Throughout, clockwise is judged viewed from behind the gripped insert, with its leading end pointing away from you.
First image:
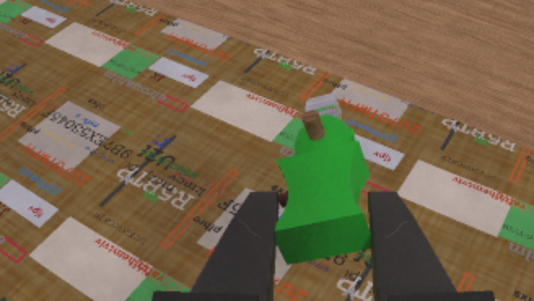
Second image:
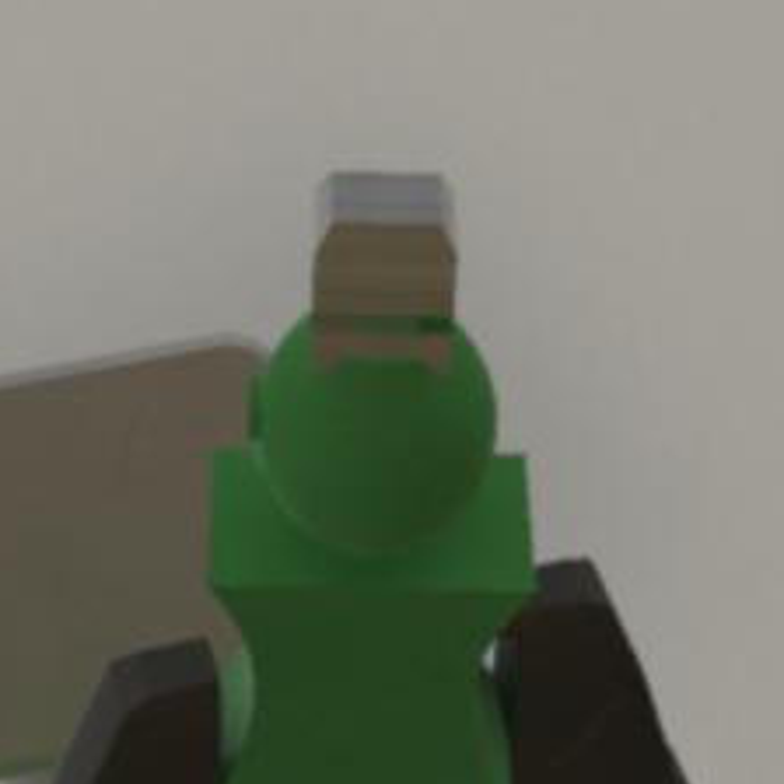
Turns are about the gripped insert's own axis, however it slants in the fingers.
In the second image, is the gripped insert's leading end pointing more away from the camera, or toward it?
Toward
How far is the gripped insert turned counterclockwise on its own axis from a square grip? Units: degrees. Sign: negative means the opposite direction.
17
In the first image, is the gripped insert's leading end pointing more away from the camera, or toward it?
Away
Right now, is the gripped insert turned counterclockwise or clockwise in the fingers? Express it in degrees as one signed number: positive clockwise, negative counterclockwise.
-17
